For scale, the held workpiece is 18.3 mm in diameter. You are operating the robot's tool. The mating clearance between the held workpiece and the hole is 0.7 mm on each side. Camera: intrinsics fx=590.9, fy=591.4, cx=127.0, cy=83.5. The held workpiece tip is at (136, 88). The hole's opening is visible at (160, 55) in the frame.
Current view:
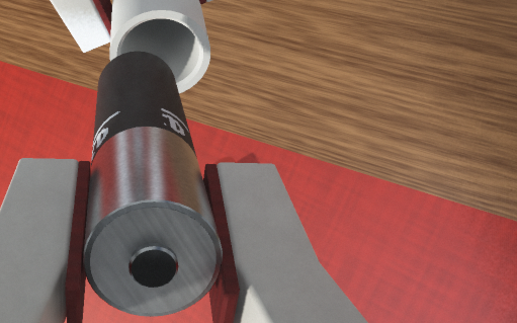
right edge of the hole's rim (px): (199, 53)
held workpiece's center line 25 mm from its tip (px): (141, 133)
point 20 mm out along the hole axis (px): (163, 101)
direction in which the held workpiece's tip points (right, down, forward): [-0.02, -0.34, 0.94]

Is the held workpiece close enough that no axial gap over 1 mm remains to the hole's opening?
no
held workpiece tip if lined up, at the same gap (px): (162, 82)

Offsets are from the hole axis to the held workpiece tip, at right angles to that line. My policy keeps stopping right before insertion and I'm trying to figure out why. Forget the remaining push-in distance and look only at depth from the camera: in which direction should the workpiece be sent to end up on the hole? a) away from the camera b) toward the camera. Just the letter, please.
b

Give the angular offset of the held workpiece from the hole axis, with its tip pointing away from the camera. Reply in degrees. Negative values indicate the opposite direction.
13

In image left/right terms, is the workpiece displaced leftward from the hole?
Yes

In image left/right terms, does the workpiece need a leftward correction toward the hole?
No
